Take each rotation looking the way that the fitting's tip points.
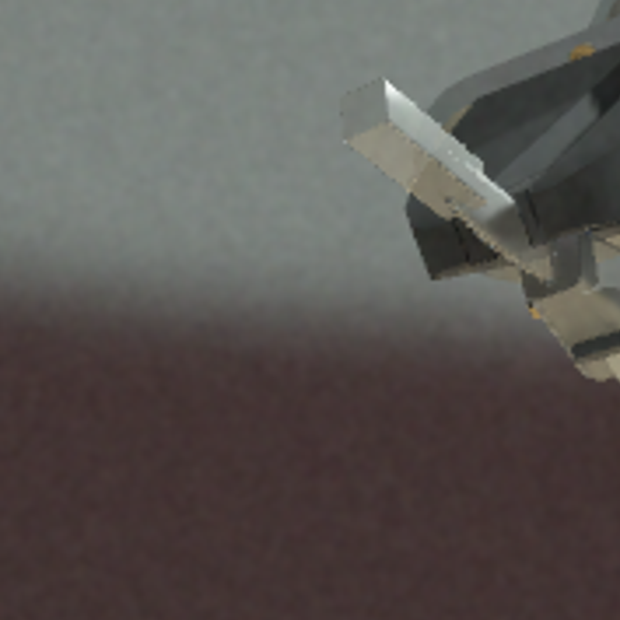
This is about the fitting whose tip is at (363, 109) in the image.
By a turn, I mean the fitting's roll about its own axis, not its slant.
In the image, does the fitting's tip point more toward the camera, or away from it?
toward
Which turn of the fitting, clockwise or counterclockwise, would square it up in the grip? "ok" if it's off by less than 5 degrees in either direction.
ok
